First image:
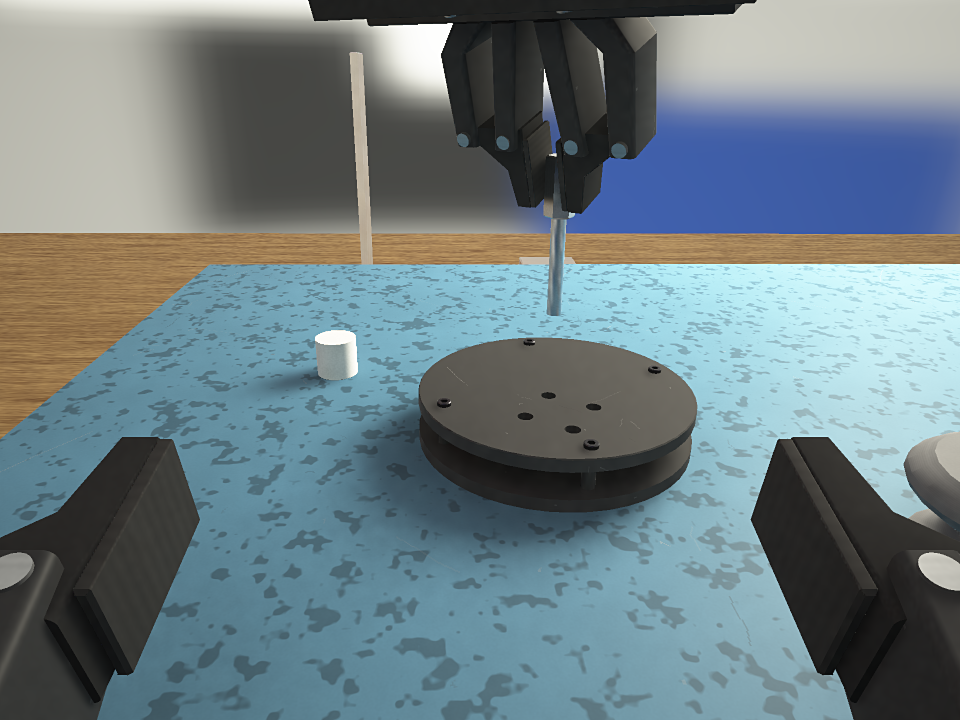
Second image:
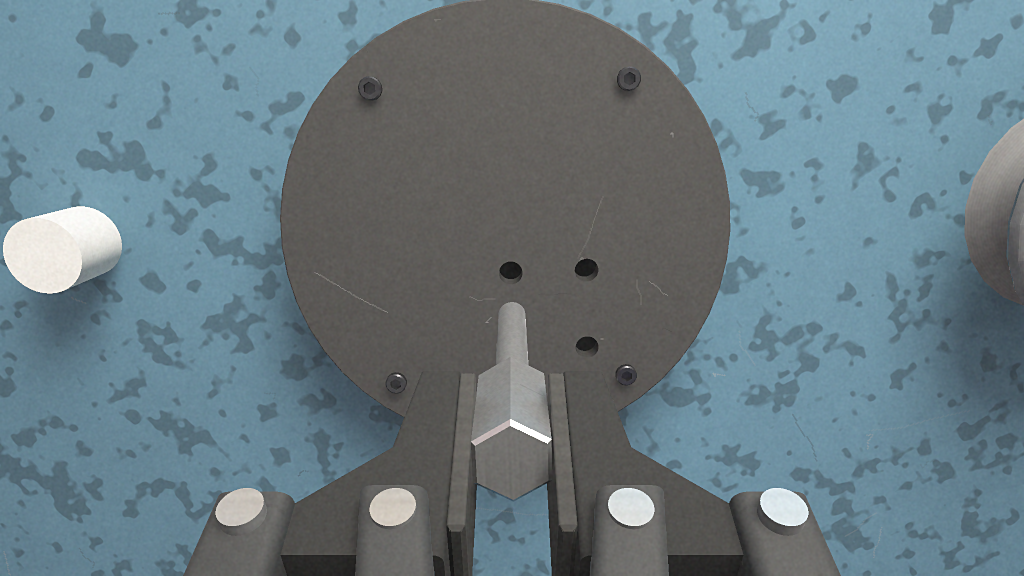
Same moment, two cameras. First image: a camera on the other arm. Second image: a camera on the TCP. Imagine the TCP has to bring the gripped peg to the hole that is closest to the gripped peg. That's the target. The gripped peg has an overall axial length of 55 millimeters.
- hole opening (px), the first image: (548, 395)
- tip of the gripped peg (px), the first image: (553, 313)
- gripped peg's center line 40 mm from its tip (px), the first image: (559, 202)
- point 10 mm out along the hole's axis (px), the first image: (549, 371)
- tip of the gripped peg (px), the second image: (511, 314)
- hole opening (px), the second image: (510, 272)
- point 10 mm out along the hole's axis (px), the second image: (510, 283)
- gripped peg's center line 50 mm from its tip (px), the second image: (511, 440)
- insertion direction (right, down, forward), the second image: [0.00, -0.27, 0.96]
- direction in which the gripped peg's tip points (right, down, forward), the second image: [0.00, -0.27, 0.96]
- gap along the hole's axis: 33 mm
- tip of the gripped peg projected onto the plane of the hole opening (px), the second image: (511, 272)
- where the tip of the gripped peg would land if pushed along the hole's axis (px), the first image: (548, 395)
